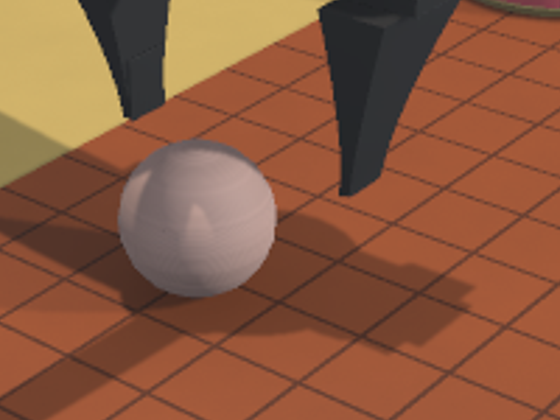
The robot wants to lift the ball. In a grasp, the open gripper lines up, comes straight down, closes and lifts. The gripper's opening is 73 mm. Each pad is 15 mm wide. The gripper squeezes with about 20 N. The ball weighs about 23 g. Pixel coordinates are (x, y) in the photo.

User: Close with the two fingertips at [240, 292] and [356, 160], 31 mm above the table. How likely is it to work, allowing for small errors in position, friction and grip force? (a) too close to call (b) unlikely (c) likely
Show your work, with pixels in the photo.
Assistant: Way in: clear.
Between the pads: nothing. They close 8 mm to the side of it.
Answer: b
